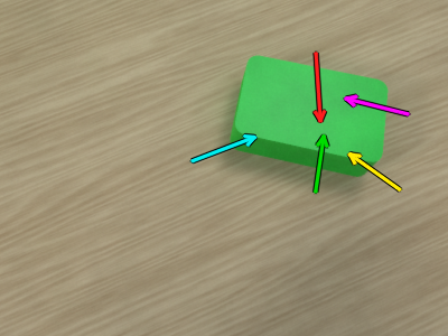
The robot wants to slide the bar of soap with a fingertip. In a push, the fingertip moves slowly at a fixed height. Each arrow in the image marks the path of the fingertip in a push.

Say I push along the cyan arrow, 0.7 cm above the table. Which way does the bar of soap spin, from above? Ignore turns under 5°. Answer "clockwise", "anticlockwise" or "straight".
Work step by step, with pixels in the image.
The push goes from [192, 160] to [254, 137].
In the image, it goes mostly right.
The center of mass is at [307, 115]. Projected to the push's height, it's at [304, 119].
The push's line passes through the center of mass.
Pushing right, through the center of mass, slides it with almost no turn.
Answer: straight
